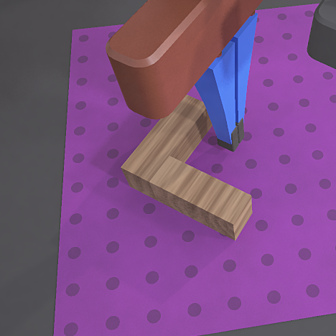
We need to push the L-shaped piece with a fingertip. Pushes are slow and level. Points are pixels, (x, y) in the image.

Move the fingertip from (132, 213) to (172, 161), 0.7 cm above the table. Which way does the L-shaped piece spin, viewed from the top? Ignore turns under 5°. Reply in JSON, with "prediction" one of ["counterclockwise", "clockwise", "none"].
{"prediction": "clockwise"}

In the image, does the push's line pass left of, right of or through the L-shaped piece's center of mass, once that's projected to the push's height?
Left of it

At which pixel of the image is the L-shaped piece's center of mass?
(184, 168)

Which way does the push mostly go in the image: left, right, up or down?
up
